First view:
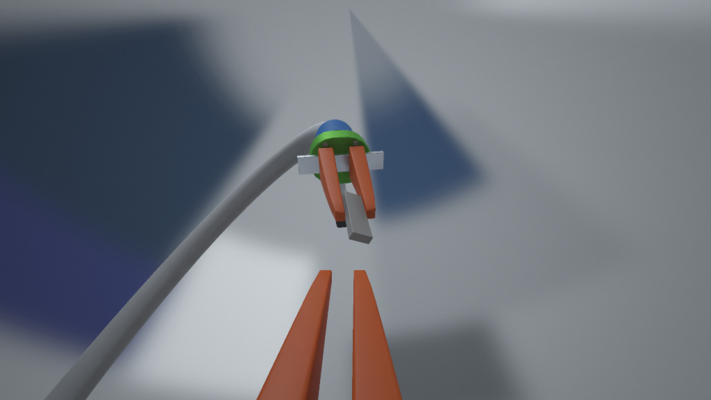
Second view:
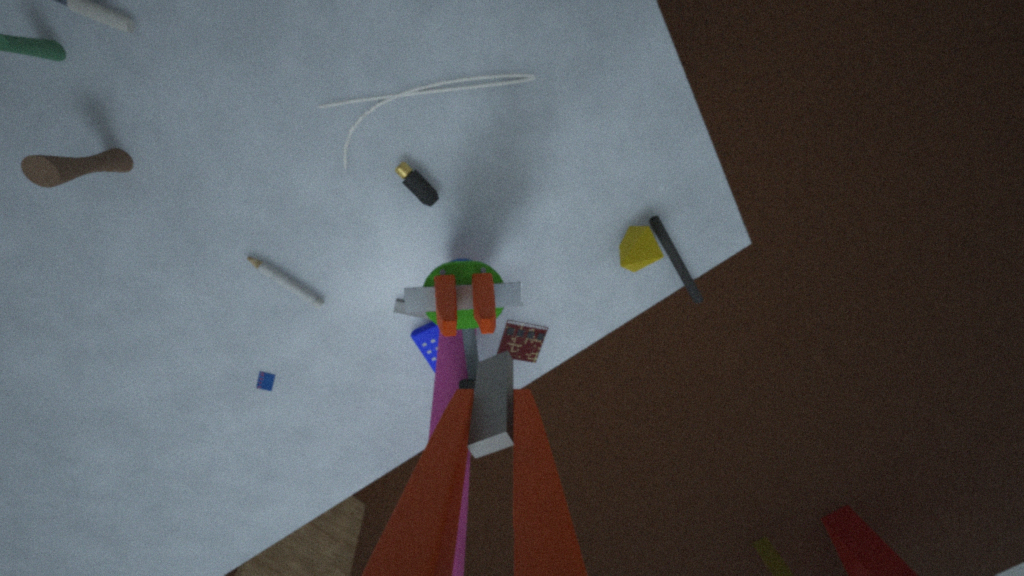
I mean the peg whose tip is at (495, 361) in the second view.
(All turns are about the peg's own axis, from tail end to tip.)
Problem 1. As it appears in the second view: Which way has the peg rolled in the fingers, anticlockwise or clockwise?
anticlockwise
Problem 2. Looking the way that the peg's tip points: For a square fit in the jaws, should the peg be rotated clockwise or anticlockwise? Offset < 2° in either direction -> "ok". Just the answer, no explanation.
clockwise
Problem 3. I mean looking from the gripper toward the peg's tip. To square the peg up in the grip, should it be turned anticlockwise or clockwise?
clockwise
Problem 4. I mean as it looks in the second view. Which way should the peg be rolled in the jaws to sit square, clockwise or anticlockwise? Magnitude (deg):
25° clockwise
